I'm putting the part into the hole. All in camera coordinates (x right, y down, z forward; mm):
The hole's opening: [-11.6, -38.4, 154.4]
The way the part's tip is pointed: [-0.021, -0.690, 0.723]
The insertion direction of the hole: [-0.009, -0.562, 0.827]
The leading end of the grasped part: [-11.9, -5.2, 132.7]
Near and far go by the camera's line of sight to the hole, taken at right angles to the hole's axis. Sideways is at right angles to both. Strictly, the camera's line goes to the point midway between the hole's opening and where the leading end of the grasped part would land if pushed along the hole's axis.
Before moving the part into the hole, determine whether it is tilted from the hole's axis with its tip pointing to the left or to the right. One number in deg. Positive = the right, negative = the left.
-2

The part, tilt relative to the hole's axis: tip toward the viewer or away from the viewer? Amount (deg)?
toward, 9°

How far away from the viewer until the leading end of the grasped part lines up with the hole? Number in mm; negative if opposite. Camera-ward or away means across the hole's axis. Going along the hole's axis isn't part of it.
-15.1
